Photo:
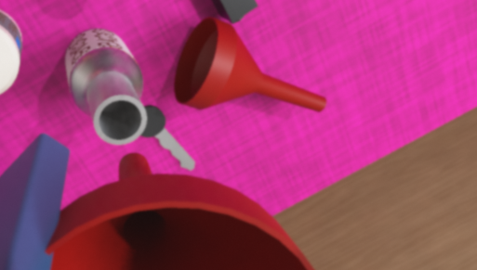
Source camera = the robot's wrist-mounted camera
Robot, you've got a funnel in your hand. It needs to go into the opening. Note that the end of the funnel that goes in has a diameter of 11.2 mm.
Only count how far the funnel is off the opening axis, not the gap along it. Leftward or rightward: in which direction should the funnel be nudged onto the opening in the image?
Rightward
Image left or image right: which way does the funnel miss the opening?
Image left
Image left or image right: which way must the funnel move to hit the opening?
Image right
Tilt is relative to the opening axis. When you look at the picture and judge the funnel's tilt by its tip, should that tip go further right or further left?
The tip should go further left.
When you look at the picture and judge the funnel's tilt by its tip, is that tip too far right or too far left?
The tip is too far right.
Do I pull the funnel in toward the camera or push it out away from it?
Push it out away from the camera, 1 mm.
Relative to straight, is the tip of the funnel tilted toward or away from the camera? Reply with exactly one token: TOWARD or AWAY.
AWAY
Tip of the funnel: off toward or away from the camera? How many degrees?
Away, 11°
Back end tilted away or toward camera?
toward
